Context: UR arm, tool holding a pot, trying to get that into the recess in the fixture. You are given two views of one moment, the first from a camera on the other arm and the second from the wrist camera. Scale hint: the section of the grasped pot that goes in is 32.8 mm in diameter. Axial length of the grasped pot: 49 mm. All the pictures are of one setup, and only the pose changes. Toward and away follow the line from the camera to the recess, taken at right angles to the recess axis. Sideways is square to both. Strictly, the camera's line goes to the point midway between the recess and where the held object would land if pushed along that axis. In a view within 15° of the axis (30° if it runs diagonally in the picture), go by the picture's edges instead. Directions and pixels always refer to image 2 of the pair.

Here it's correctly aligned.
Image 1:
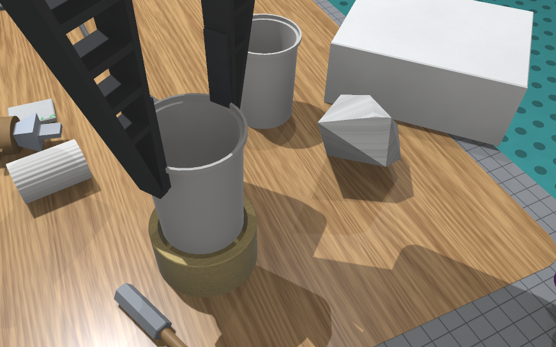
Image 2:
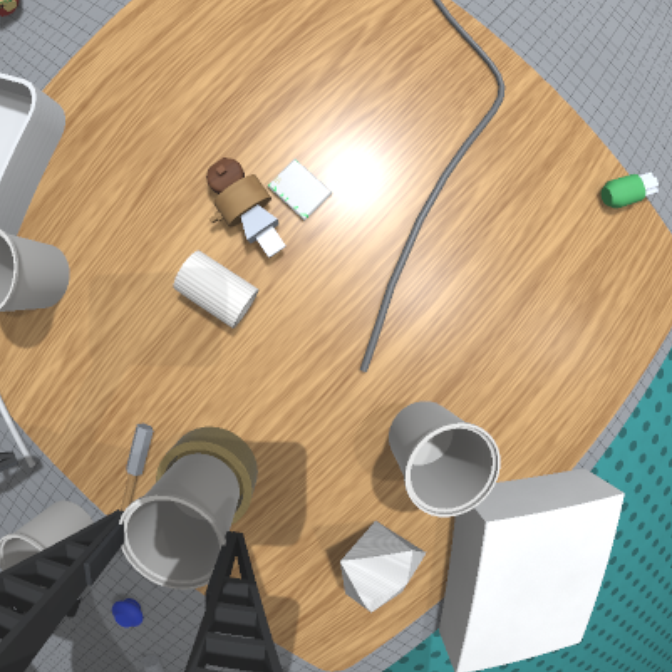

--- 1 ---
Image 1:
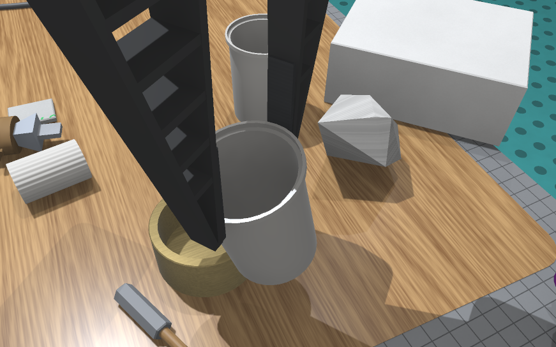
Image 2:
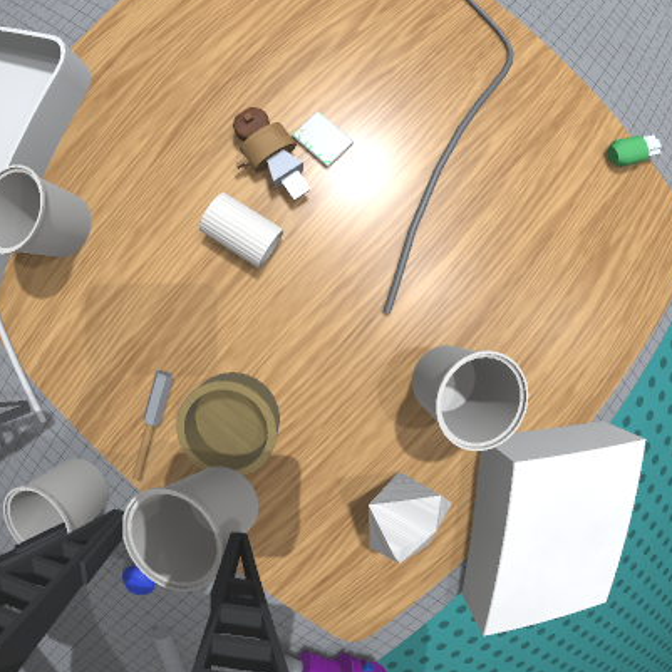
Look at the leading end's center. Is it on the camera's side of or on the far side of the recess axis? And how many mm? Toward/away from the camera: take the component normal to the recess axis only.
Far side, 29 mm
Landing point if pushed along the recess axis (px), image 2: [224, 498]
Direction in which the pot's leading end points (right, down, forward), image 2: [0.20, 0.09, 0.97]
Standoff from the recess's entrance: 4 mm

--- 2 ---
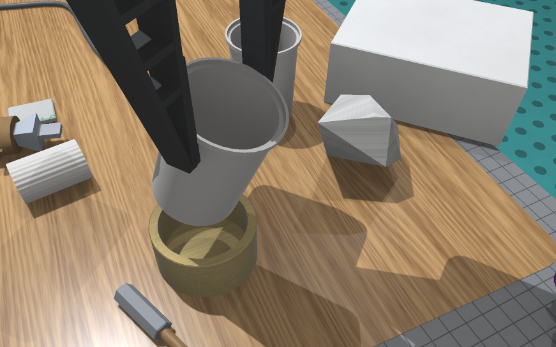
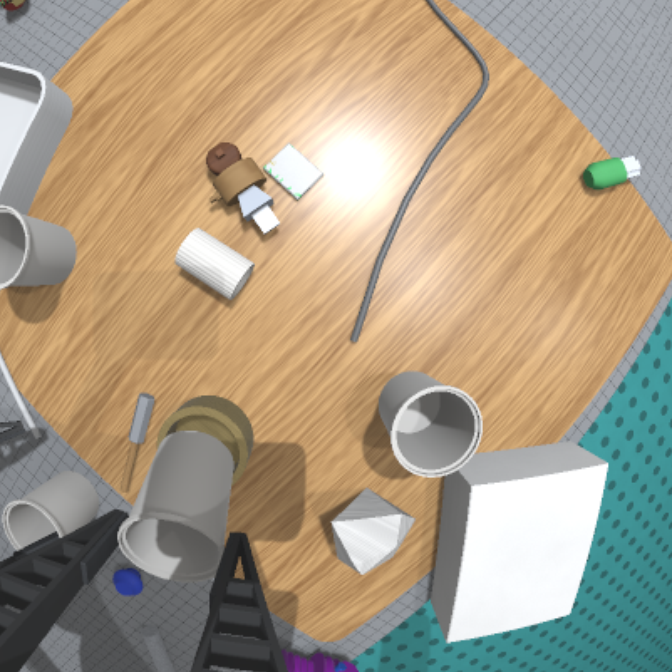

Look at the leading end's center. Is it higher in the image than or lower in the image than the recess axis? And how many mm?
Higher, 2 mm
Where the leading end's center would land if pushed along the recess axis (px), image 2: [204, 447]
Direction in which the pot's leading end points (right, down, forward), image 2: [-0.01, -0.41, 0.91]
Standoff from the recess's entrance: 17 mm

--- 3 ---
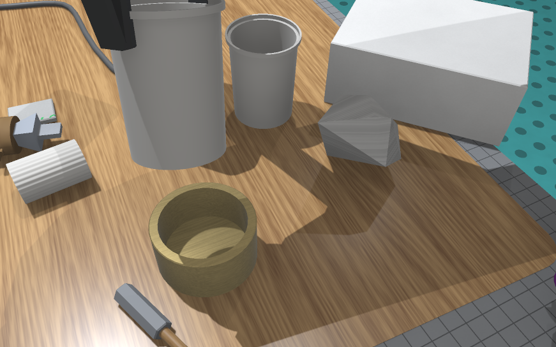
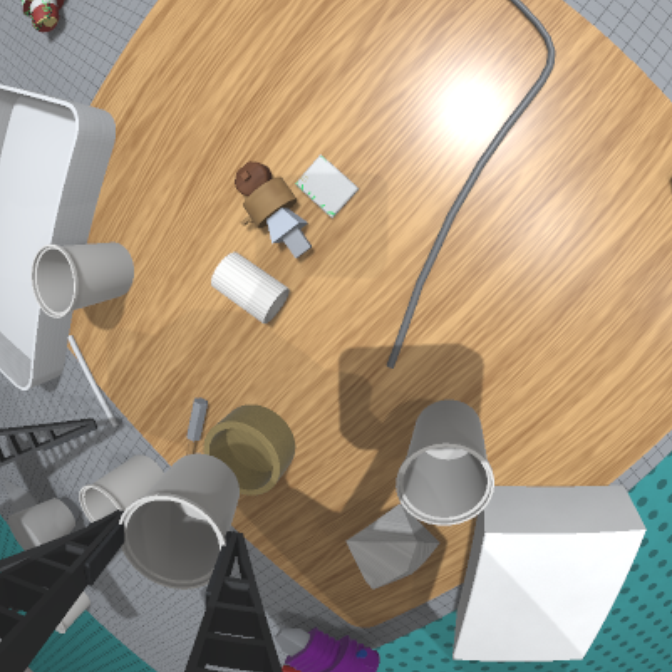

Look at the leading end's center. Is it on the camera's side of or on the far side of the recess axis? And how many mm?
Camera's side, 5 mm
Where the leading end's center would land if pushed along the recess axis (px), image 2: [239, 450]
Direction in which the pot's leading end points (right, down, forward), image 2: [0.02, -0.06, 1.00]
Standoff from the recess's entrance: 37 mm

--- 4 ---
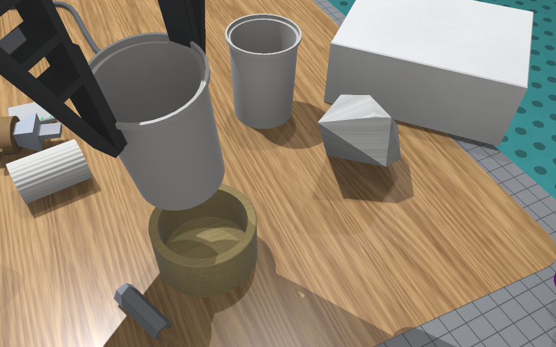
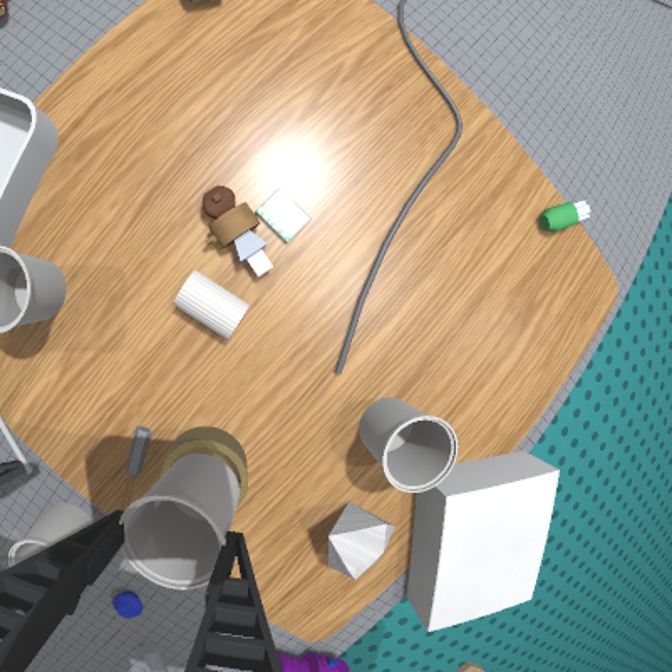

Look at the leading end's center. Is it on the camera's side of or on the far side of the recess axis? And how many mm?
Camera's side, 8 mm
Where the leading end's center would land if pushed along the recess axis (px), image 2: [205, 467]
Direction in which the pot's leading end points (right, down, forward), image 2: [0.02, -0.06, 1.00]
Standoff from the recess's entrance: 24 mm
